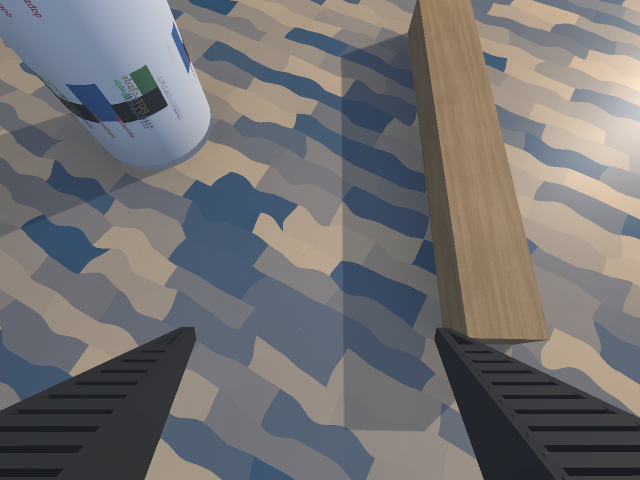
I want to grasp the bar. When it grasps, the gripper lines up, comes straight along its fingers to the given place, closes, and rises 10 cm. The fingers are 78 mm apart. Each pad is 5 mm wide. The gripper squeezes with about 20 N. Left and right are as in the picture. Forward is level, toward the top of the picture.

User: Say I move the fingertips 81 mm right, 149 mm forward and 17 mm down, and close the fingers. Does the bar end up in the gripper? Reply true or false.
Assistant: false
